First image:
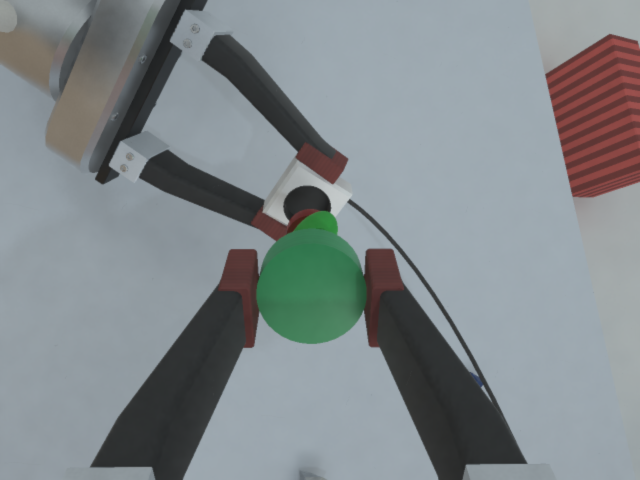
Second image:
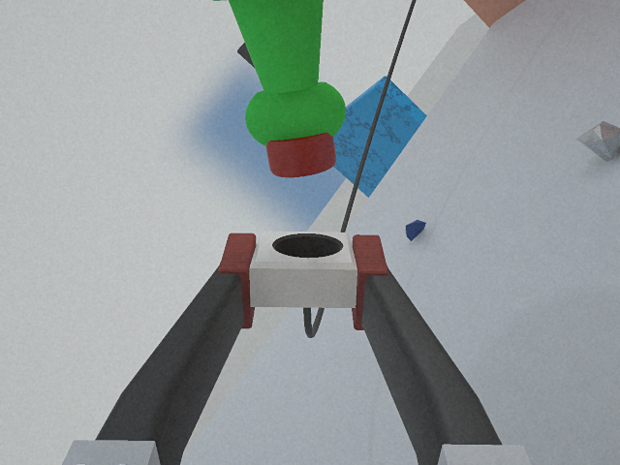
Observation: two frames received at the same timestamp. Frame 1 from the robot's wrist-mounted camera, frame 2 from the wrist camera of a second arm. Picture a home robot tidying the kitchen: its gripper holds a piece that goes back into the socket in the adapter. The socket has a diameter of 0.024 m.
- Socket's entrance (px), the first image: (307, 207)
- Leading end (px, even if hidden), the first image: (310, 231)
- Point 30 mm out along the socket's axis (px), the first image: (306, 234)
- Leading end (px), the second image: (303, 167)
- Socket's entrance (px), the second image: (307, 244)
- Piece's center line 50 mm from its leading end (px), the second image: (279, 11)
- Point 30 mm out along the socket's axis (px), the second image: (308, 163)
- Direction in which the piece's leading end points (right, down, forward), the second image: [0.14, 0.90, 0.40]
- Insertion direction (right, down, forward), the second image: [-0.01, 0.95, 0.32]
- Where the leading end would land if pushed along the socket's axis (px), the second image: (302, 243)
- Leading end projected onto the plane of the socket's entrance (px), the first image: (310, 205)
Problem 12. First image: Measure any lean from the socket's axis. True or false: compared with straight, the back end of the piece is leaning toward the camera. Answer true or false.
true
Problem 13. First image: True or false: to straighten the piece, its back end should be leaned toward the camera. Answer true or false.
false
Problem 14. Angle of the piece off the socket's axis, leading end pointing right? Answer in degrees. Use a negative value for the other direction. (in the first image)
-1
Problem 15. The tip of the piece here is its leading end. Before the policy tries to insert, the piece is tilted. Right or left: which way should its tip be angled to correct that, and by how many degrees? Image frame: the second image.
Left, 9 degrees
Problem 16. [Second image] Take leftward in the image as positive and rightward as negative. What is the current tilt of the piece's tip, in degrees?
-9°
